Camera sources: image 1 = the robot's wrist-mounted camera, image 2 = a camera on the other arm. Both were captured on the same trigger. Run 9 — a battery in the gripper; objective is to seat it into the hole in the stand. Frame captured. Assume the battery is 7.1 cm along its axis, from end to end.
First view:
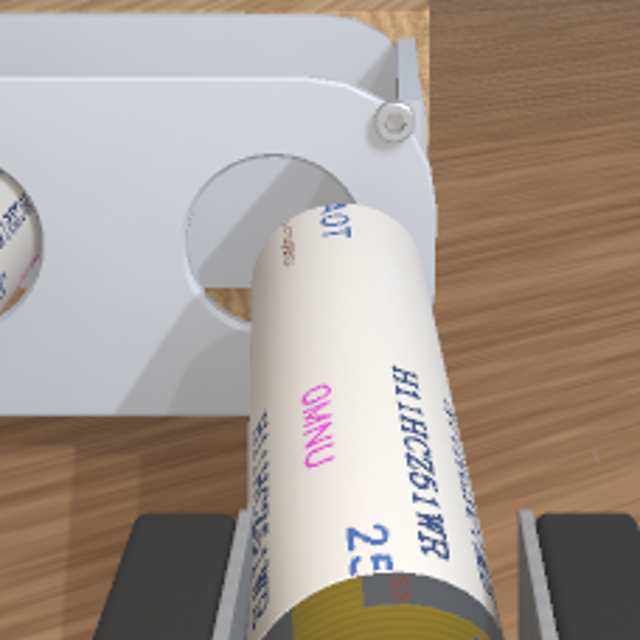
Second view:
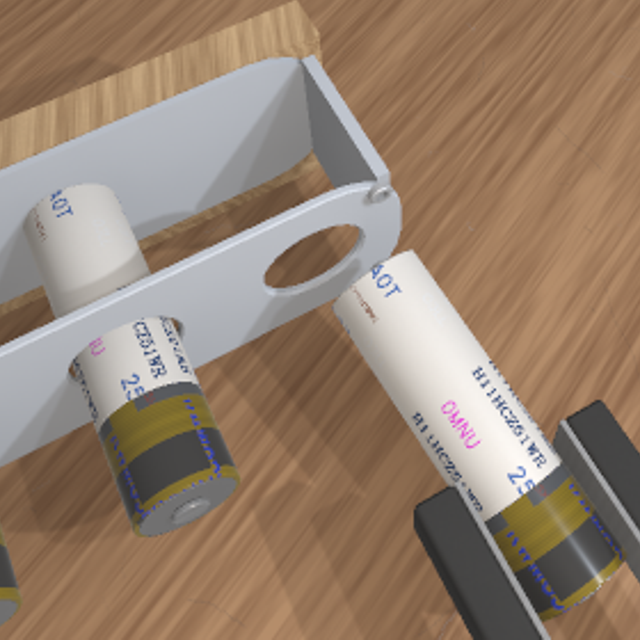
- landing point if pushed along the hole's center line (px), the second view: (351,242)
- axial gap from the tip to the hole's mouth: 9.6 mm
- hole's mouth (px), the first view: (273,245)

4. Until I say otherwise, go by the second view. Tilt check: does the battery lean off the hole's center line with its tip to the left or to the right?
left

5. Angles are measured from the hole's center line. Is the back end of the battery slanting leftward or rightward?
It slants rightward.
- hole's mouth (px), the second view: (314,261)
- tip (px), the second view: (372,279)

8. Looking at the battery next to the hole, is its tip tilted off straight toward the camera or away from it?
Its tip is tilted off toward the camera.
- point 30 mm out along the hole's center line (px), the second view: (382,382)

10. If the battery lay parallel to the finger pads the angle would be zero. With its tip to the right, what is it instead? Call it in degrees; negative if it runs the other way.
-6
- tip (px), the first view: (337,278)
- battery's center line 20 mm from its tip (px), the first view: (349,397)
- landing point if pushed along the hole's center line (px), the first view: (340,244)
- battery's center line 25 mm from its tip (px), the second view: (442,380)
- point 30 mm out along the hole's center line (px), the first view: (244,368)
